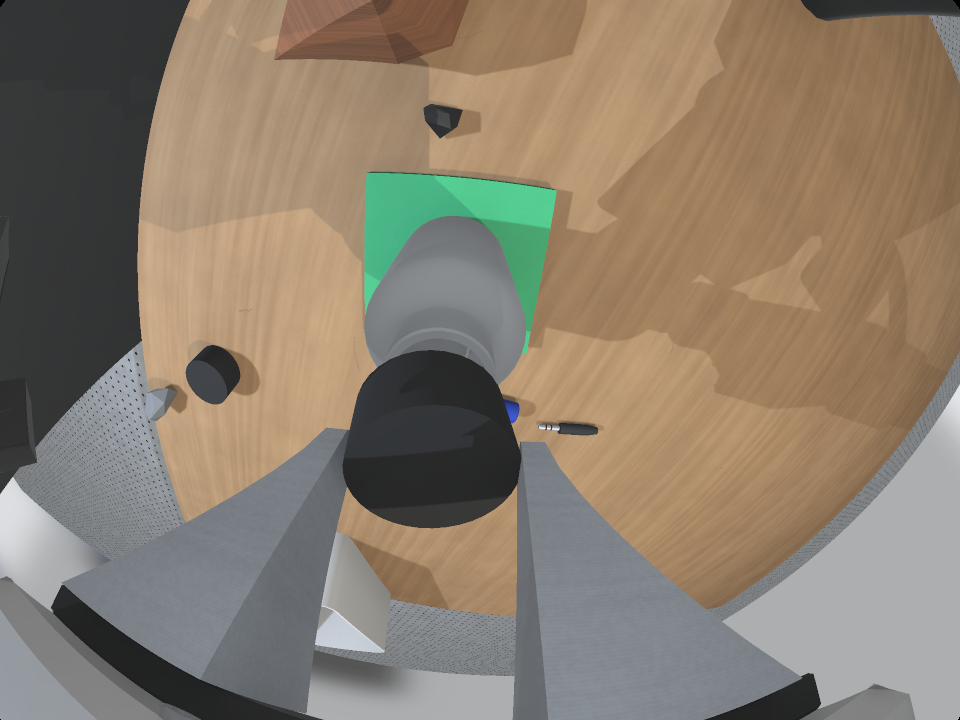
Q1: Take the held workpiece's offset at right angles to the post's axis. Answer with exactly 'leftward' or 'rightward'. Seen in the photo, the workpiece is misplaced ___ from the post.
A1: leftward
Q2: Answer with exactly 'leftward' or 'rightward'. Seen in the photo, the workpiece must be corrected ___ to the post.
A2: rightward
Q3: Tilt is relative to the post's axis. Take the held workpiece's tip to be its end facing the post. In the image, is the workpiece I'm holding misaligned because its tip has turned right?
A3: No
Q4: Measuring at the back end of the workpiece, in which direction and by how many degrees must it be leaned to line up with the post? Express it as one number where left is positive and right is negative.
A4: +5.7°
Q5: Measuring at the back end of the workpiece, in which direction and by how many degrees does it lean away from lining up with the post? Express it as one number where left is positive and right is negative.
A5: -5.7°
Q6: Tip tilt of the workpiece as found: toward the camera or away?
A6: As found, the tip is tilted 2.8° away from the camera.
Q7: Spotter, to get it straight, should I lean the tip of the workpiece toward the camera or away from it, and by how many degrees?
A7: Toward the camera, 2.8°
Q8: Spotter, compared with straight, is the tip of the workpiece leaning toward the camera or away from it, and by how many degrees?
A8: Away from the camera, 2.8°
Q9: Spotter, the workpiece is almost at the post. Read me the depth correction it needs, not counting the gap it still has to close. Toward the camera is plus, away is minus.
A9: +2 mm
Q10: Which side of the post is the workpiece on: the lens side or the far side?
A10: the far side
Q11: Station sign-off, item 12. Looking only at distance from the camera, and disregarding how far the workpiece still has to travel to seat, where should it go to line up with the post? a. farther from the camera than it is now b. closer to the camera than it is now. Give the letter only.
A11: b
